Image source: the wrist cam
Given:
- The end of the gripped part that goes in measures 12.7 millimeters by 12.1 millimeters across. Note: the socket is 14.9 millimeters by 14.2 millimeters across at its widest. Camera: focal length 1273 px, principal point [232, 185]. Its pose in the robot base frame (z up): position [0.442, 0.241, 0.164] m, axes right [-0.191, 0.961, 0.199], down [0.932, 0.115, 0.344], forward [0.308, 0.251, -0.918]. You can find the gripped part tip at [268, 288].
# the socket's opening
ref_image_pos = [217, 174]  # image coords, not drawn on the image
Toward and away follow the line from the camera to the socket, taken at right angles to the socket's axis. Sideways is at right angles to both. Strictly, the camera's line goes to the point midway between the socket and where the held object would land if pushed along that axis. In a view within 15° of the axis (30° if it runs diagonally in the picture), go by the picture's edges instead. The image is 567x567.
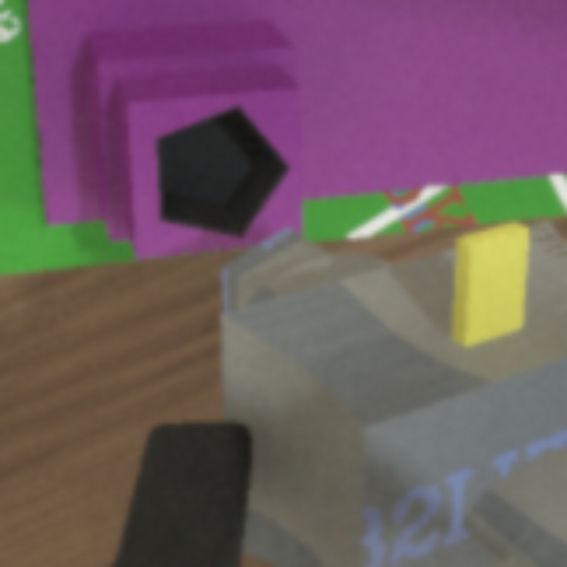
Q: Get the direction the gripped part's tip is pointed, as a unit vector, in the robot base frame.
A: [0.06, -0.31, -0.95]
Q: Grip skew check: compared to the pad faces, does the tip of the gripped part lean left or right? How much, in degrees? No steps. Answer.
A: left, 34°
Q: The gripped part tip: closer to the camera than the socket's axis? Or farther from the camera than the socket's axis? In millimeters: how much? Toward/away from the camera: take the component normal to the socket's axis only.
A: farther, 5 mm
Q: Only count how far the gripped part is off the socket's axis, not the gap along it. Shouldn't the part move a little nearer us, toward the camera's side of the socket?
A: Yes
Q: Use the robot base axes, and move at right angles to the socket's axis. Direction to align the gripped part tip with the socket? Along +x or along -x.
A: -x
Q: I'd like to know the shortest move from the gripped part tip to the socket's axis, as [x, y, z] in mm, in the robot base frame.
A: [-4.6, -2.1, 0.0]
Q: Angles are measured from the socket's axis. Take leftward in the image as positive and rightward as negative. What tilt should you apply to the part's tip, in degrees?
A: -16°
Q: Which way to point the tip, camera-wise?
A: Away from the camera.
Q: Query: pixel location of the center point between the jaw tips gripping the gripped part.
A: [483, 452]
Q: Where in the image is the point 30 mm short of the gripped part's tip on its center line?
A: [463, 429]
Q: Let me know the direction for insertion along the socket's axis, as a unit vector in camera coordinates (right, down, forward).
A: [-0.20, -0.34, 0.92]
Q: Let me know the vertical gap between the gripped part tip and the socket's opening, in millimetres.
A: 20 mm
